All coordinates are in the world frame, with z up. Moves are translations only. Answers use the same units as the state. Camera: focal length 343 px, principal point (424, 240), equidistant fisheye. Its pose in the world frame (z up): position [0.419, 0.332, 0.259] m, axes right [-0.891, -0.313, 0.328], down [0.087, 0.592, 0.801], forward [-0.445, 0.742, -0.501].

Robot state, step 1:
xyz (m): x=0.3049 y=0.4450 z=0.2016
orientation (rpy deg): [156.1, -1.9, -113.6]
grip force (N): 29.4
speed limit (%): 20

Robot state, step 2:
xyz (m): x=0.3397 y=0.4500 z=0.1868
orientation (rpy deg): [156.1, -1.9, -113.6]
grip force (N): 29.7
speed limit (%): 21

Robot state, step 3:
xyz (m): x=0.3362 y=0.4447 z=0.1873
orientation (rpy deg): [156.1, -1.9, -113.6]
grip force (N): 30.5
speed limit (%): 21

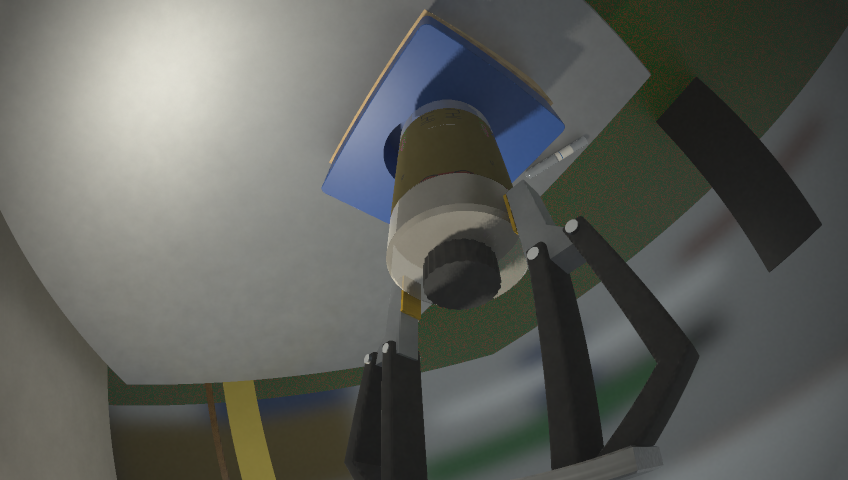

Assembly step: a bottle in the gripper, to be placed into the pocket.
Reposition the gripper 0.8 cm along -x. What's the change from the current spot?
x=-0.0080 y=0.0000 z=0.0000
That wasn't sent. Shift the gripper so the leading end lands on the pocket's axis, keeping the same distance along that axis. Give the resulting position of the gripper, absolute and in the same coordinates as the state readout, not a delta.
x=0.3410 y=0.4739 z=0.1889
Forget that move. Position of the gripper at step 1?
x=0.3049 y=0.4450 z=0.2016
